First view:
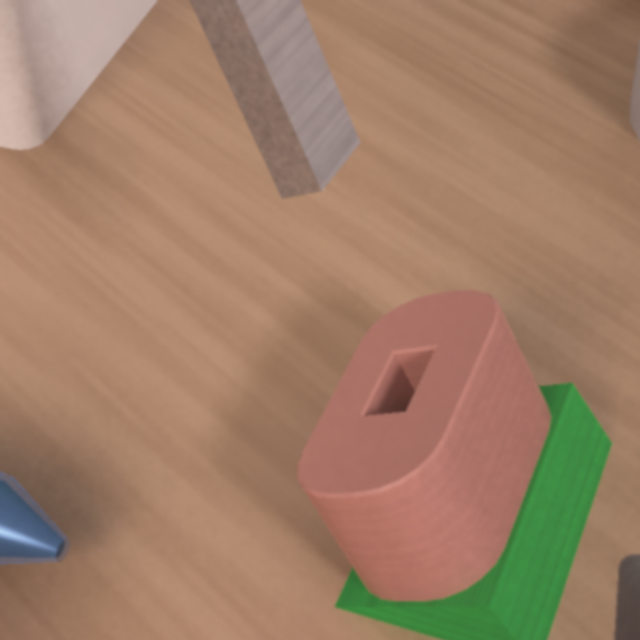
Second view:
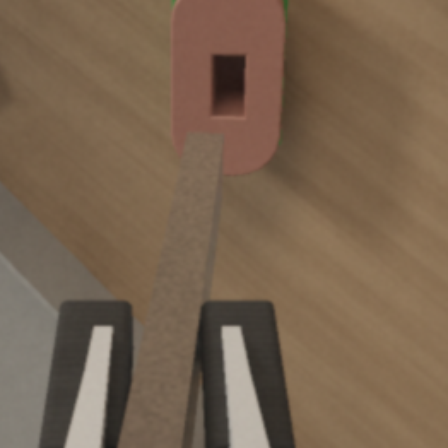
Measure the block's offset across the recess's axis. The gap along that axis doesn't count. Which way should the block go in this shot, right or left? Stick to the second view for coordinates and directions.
It should go right.

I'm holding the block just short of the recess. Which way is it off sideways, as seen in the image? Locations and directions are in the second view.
Left.

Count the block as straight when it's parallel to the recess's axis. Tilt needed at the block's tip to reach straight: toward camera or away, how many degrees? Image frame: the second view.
Away, 5.3°

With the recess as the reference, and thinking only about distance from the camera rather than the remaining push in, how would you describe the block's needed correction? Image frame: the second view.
Closer to the camera

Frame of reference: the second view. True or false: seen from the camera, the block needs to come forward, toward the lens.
True

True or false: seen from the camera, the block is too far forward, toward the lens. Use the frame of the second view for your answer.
False
